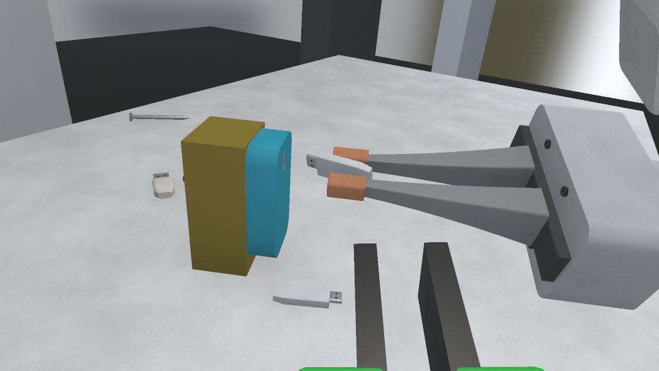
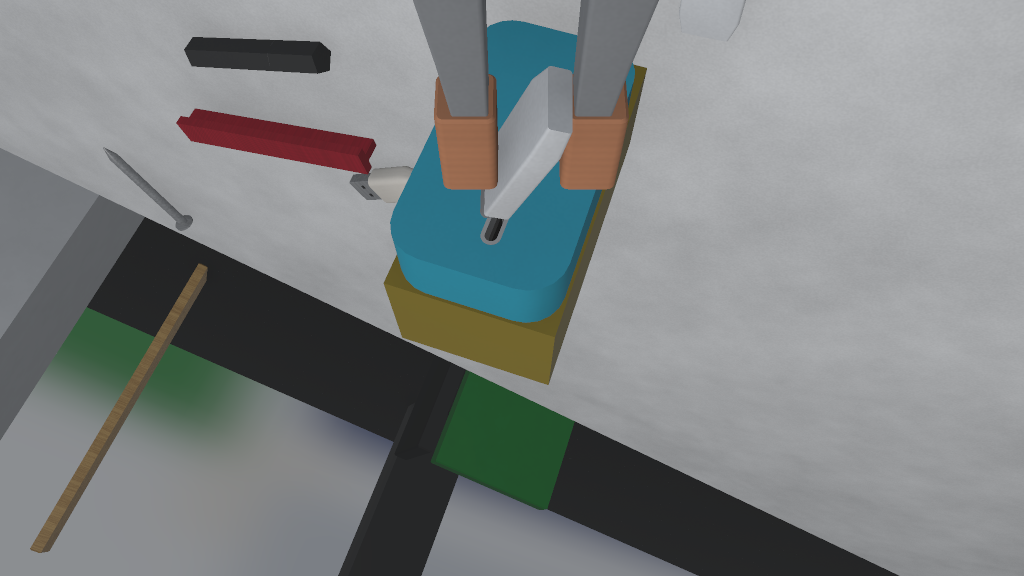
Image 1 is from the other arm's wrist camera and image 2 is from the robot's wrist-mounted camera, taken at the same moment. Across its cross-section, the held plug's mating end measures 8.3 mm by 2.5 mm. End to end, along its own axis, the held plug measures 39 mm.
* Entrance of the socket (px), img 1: (283, 162)
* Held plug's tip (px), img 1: (307, 160)
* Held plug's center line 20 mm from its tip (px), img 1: (339, 169)
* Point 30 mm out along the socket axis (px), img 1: (336, 168)
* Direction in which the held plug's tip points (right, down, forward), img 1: [-0.89, -0.26, 0.38]
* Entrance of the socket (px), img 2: (495, 224)
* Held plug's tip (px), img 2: (486, 199)
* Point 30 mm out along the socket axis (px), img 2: (492, 141)
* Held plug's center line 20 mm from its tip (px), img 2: (519, 154)
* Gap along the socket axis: 13.4 mm
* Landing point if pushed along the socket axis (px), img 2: (488, 233)
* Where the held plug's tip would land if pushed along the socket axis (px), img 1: (284, 157)

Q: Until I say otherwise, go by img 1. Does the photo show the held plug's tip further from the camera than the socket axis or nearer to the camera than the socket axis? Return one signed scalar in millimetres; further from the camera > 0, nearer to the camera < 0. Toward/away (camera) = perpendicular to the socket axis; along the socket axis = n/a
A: -0.3

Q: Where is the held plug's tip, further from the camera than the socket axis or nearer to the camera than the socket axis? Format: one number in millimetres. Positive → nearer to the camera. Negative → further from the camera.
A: 0.3

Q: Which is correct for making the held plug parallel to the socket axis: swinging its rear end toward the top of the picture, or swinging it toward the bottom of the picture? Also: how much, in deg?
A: 8° up

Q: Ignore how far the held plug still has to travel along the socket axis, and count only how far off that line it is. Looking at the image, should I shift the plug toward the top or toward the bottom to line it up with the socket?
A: Shift it toward the bottom of the image.

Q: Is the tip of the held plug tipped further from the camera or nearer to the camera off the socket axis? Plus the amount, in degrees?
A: 19° further

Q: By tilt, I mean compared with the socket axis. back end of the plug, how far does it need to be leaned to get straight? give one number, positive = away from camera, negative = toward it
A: +19°

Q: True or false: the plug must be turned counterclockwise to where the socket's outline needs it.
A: False

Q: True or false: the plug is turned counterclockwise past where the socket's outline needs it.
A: True

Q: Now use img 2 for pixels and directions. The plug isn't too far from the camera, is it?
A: No, it isn't.

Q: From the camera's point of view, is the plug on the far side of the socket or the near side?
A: The near side

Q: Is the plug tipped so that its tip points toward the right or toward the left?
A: Its tip points toward the left.
